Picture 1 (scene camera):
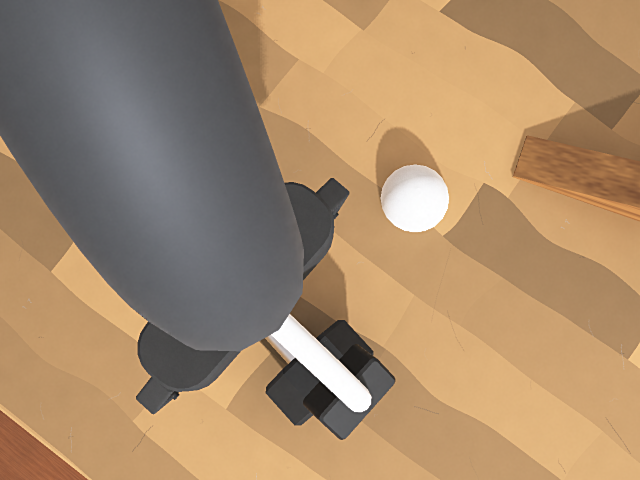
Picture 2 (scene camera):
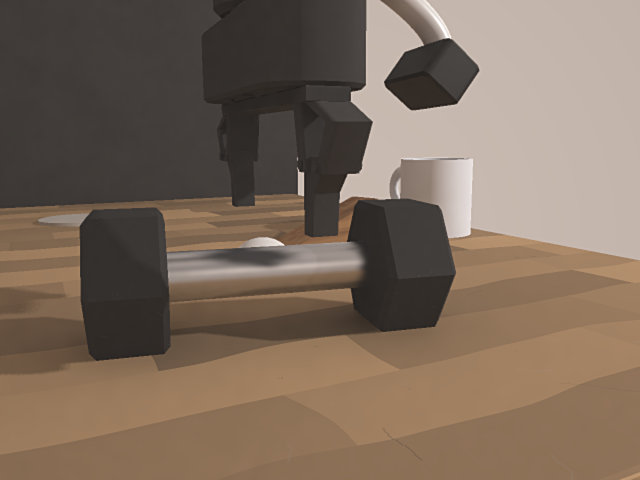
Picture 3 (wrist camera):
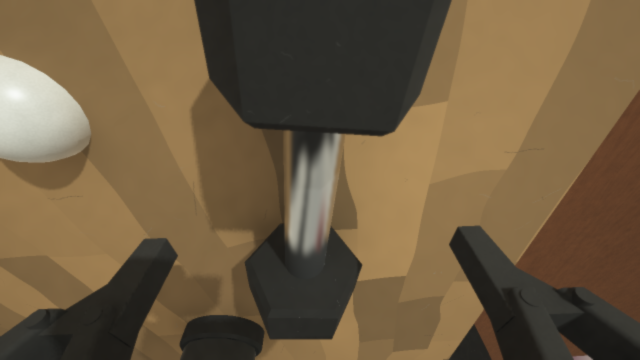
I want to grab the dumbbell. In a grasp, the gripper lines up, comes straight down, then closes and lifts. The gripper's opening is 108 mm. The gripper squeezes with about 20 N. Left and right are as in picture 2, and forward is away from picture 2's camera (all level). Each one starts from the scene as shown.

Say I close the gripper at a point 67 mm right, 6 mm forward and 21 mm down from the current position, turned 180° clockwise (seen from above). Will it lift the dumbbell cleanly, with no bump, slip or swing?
No.

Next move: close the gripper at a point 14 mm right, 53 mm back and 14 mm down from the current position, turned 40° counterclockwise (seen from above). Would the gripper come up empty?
Yes.

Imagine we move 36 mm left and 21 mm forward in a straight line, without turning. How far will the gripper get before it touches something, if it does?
All the way

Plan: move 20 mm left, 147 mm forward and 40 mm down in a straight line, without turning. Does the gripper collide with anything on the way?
Yes.

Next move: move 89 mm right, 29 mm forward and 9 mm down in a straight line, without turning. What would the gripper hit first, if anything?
Nothing

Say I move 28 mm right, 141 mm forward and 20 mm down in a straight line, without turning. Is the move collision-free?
No.
